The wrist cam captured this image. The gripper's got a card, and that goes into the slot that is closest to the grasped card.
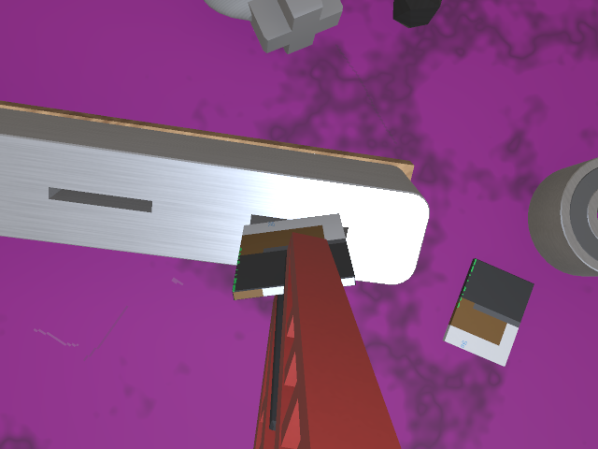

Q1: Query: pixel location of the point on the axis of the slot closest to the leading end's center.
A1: (299, 229)
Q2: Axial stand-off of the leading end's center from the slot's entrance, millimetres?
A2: 1.9 mm
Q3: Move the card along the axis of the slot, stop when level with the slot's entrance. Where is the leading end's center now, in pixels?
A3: (291, 220)
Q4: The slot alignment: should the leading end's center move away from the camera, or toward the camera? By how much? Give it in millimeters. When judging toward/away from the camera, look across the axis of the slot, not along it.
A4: away, 1.9 mm
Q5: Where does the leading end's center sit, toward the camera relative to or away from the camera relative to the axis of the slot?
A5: toward
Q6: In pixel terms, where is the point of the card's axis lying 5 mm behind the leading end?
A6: (292, 231)
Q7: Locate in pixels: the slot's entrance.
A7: (299, 226)
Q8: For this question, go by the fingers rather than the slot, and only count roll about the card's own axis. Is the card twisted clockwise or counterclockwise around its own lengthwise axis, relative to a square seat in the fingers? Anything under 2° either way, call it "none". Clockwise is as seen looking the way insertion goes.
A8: counterclockwise
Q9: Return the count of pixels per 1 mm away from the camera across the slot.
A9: 3.6
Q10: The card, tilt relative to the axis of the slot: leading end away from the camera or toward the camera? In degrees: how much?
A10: toward, 2°
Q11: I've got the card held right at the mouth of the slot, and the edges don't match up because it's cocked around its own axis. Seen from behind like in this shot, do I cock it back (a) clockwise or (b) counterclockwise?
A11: a
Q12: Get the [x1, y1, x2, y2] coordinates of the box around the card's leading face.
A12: [243, 212, 340, 232]
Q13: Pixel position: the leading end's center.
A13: (292, 222)
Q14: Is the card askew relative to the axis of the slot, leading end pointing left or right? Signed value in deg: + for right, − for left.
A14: 1
